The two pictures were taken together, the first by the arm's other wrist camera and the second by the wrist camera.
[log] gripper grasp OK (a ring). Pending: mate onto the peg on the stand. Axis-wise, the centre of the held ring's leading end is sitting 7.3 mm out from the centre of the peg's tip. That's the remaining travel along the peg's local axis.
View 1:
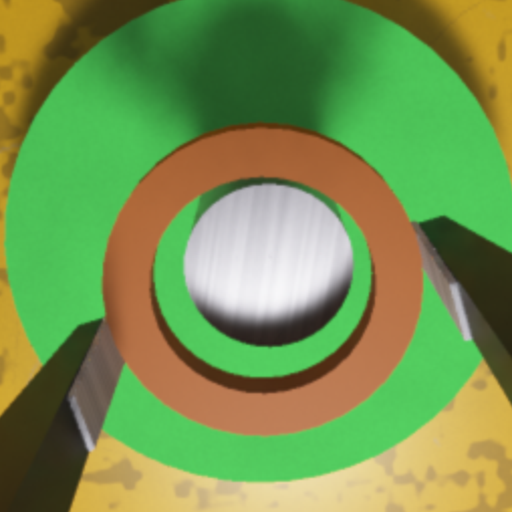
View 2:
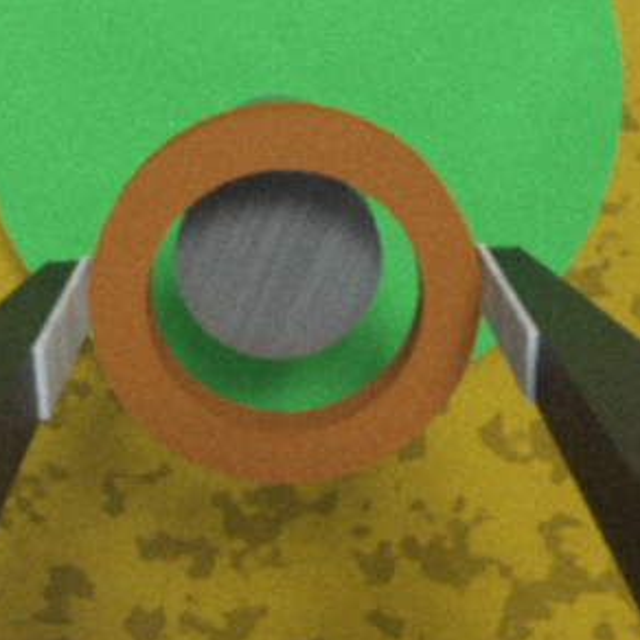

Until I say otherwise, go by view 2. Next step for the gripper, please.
It's lined up and straight, so slide it straight on.

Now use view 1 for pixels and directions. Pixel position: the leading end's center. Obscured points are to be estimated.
(262,275)

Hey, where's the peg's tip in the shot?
(269,267)

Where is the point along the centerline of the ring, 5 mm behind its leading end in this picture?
(263,286)

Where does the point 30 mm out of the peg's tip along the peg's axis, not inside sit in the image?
(272,337)

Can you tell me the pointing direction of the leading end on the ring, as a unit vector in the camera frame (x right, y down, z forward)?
[-0.02, -0.24, 0.97]

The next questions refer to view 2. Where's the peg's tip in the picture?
(278,260)

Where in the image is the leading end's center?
(284,288)

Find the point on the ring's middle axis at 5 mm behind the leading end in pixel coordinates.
(285,302)

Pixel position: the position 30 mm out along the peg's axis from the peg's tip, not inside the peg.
(279,349)

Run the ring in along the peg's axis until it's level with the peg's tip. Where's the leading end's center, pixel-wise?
(284,269)

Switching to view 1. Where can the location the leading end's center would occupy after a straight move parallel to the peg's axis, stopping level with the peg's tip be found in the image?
(262,261)
